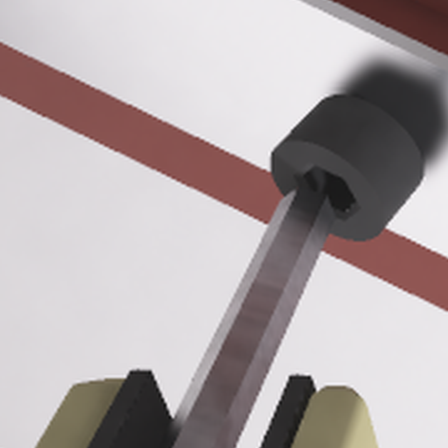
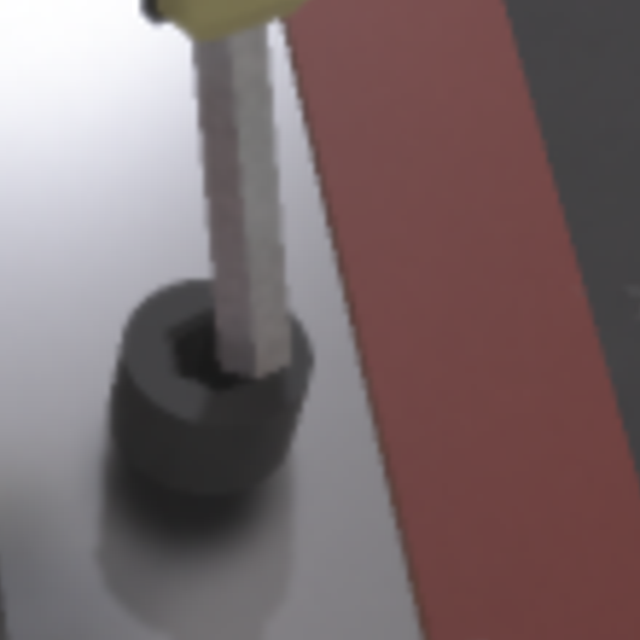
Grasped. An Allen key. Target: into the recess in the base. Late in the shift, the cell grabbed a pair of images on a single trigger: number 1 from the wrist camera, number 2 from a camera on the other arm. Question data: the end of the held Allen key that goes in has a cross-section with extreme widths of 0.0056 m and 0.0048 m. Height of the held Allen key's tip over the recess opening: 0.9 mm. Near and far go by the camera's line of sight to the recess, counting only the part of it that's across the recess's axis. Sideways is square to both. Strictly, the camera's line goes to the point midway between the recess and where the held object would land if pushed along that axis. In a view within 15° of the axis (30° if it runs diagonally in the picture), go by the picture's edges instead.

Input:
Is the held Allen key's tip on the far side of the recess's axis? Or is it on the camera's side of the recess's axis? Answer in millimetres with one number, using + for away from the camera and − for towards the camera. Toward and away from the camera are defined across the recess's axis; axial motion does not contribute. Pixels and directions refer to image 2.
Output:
-0.6

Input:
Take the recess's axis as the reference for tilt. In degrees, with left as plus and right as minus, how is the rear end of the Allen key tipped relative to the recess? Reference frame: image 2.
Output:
+15°

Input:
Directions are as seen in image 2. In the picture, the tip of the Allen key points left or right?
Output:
right

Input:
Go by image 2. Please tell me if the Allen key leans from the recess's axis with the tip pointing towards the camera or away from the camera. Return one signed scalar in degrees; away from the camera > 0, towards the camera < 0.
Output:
-13

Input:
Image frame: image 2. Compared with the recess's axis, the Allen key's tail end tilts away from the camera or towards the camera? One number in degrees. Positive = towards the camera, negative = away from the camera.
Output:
-13

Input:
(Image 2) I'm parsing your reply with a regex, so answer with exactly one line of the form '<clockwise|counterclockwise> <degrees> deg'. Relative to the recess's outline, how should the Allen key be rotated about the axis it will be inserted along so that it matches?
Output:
counterclockwise 7 deg

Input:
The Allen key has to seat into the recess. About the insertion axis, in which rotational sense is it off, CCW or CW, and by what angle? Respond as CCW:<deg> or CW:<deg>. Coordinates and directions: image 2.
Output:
CW:7
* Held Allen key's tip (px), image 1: (309, 205)
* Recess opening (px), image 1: (327, 192)
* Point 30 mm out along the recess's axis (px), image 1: (129, 413)
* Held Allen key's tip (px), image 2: (255, 358)
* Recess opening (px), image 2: (217, 351)
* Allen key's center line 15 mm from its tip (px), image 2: (240, 172)
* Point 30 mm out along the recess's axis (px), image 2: (293, 42)
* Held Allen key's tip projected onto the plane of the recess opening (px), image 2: (253, 366)
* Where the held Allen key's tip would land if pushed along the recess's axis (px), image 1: (314, 200)

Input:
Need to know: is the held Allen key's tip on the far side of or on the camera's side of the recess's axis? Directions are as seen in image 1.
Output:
Far side

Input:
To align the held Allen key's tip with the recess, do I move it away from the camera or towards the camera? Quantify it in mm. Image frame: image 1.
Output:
2.7 mm towards
